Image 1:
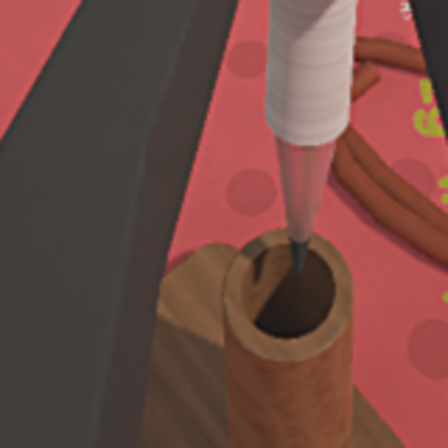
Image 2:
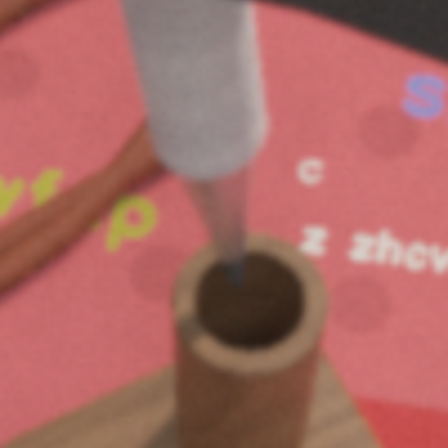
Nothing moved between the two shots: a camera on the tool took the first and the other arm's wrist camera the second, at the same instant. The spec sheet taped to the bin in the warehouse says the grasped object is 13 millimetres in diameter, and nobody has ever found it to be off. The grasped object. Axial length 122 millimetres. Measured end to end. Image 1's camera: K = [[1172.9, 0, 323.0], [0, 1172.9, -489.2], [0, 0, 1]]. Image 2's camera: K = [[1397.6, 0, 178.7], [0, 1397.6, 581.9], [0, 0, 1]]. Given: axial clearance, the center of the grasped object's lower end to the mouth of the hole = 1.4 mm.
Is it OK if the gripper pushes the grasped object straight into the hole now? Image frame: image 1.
No. Tilt the grasped object's upper end 3 degrees left and 8 degrees towards the camera, pivoting on its leading end. Move the grasped object 2 mm left and 2 mm towards the camera. Then push it straight in.
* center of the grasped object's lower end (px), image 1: [297, 269]
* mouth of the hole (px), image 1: [288, 289]
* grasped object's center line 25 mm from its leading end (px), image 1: [304, 144]
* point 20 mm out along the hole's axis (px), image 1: [286, 205]
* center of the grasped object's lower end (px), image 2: [236, 282]
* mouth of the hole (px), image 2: [250, 300]
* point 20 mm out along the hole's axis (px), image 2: [255, 222]
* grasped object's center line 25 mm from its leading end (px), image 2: [215, 164]
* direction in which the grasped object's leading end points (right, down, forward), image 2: [0.14, 0.35, 0.92]
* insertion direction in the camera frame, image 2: [0.02, 0.28, 0.96]
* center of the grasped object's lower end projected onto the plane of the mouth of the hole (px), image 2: [236, 287]
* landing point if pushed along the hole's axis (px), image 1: [297, 275]

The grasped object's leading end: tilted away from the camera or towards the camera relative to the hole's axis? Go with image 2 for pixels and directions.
towards

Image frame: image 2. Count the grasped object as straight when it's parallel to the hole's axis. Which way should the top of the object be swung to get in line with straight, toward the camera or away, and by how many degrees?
Toward the camera, 4°

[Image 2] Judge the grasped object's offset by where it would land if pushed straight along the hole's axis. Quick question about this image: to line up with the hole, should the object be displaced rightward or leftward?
It should be displaced rightward.
